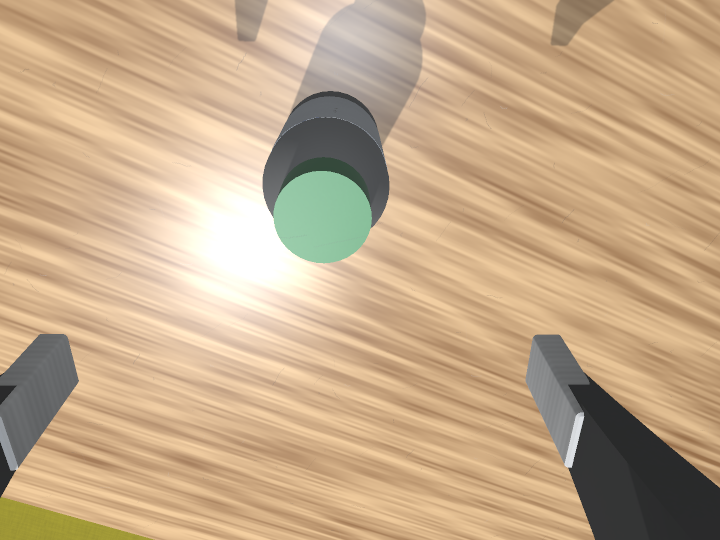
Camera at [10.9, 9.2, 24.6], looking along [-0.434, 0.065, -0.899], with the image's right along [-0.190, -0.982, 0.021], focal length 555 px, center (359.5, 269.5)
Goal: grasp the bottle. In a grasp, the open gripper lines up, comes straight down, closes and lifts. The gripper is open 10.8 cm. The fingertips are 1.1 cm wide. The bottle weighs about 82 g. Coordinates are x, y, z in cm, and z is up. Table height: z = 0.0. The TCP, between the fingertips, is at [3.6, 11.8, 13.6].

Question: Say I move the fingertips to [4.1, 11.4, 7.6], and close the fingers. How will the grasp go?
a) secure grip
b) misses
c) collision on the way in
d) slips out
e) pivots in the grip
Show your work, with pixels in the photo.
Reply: Open fingertips: [158, 239] and [485, 240]
Their height above the table: 7.6 cm
Way in: clear.
The fingers overlap it by 2.1 cm from their tips.
They meet a corner or a slope.
That's too steep for friction to hold.
Answer: d
